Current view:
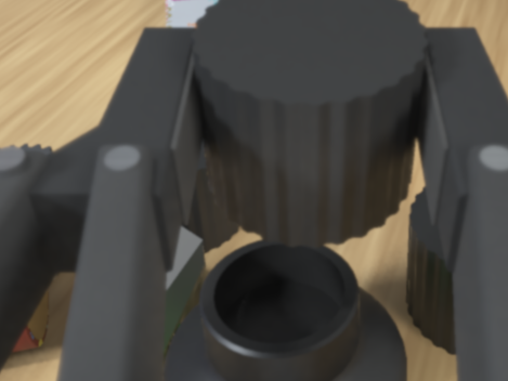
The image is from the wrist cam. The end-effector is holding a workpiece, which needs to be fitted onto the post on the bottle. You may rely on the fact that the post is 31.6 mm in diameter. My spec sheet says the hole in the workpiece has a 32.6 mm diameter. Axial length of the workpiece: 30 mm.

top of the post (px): (279, 289)
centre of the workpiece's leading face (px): (309, 168)
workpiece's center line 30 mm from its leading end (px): (309, 33)
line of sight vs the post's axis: 44°
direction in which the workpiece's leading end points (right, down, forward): [0.00, 0.79, 0.61]
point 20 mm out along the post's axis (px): (272, 211)
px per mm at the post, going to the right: 5.1
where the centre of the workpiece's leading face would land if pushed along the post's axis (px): (314, 266)
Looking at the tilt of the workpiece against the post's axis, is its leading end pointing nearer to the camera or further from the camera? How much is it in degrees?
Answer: further, 7°
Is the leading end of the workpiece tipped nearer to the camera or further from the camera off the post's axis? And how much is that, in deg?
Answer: further, 7°
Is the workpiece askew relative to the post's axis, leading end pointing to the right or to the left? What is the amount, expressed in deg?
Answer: left, 2°
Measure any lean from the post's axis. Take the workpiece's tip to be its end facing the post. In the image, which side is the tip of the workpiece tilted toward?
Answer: Left
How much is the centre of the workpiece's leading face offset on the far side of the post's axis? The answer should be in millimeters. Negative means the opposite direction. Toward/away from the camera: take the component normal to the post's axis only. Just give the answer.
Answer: 5.5
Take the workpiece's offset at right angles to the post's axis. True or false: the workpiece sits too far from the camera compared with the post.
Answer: True
